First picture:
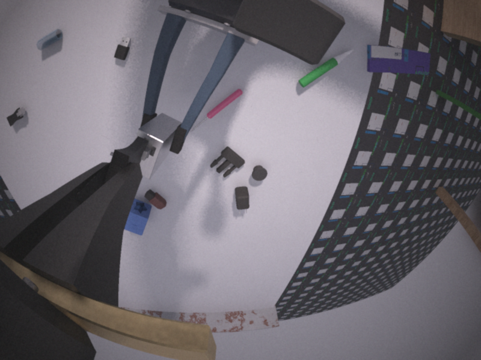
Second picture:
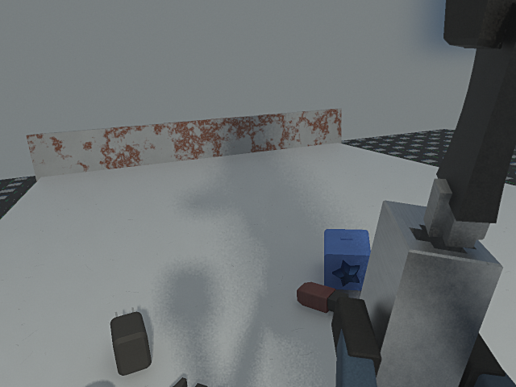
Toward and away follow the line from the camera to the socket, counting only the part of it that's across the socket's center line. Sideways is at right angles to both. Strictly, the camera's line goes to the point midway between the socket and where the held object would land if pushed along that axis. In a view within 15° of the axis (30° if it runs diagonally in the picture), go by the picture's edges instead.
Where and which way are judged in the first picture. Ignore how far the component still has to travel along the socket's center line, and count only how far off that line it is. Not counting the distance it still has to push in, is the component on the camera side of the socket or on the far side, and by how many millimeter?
On the far side, 1.7 mm.

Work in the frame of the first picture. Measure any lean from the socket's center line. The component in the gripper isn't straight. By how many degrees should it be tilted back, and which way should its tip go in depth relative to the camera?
18°, tip toward the camera

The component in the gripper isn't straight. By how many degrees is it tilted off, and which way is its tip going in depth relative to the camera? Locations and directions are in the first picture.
18°, tip away from the camera

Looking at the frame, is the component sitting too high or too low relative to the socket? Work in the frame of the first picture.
Too high

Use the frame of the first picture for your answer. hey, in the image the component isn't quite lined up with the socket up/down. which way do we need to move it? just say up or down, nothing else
down

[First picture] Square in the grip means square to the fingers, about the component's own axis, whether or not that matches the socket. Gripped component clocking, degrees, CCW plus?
-27°

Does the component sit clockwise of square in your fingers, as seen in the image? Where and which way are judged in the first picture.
Yes
